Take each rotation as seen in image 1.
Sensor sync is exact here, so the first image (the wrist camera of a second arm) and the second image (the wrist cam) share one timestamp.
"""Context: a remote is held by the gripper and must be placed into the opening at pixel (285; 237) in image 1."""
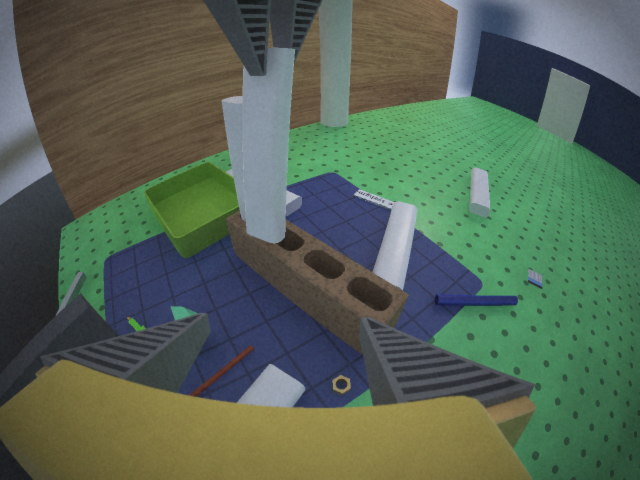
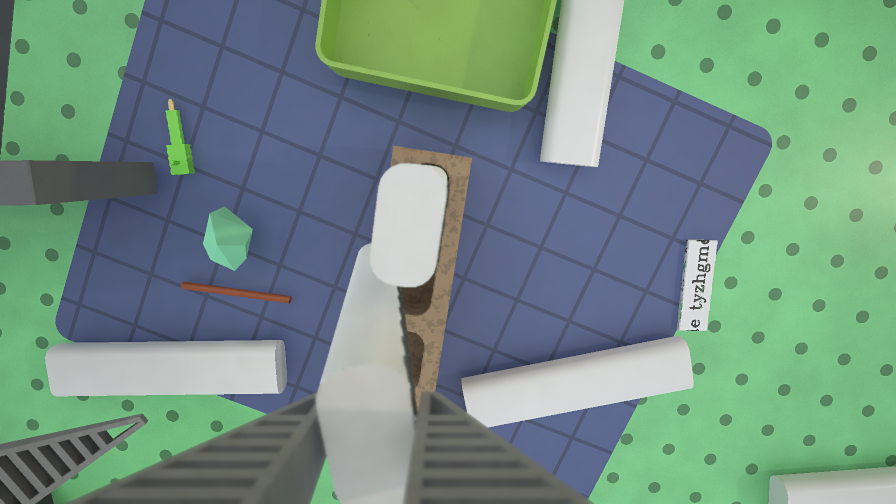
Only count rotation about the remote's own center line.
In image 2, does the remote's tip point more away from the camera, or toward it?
away
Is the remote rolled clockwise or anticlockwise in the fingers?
anticlockwise
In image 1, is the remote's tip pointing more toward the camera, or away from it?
away
